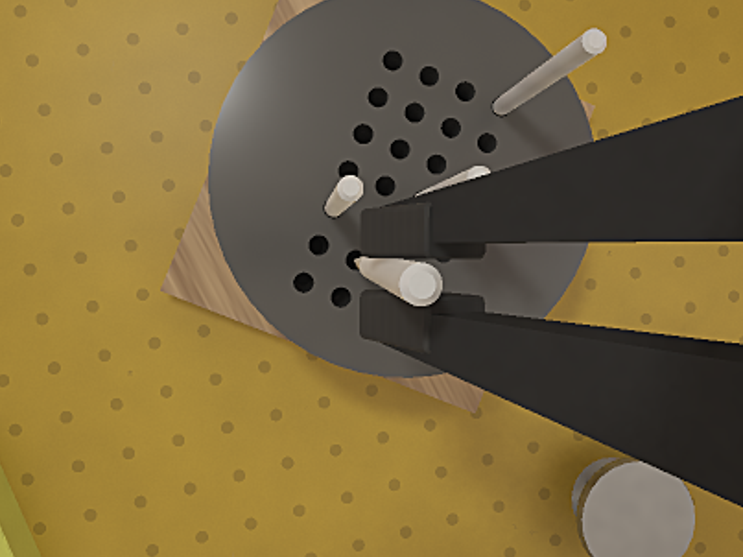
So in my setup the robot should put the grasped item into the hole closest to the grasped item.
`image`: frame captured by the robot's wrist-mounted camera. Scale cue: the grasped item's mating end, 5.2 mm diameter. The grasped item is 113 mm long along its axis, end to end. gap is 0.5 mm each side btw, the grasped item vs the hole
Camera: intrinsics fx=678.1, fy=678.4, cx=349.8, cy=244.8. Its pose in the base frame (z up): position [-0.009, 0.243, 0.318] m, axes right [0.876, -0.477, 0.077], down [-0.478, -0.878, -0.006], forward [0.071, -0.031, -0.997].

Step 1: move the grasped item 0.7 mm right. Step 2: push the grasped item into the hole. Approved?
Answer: Yes. It's already straight, so go ahead.
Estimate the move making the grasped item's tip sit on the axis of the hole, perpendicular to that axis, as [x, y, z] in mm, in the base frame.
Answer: [0.6, -0.3, 0.0]
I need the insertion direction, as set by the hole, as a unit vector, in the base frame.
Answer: [0.00, 0.00, -1.00]
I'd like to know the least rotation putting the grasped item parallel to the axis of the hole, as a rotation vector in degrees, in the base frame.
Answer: [0, 1, 0]
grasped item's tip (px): [355, 260]
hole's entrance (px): [355, 260]
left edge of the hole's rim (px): [345, 260]
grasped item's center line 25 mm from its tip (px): [363, 263]
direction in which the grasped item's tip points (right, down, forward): [-0.06, 0.00, 1.00]
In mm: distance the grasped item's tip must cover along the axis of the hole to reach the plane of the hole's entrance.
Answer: Hard to tell from nearly end-on: about 1 to 22 mm. A look from the side would help.
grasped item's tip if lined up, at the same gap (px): [358, 260]
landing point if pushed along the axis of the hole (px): [353, 260]
